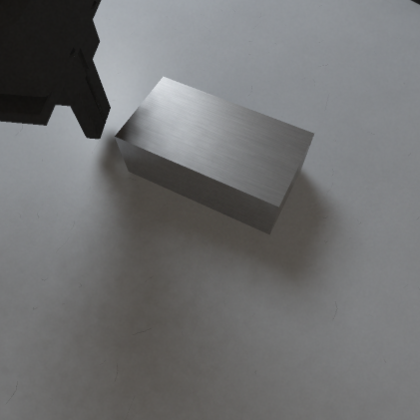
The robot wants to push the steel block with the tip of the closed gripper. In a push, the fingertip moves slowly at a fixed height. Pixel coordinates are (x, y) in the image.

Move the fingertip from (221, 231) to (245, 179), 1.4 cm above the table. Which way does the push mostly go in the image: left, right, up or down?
up

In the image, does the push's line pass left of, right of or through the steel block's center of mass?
Right of it

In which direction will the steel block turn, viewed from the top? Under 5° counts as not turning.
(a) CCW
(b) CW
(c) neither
a
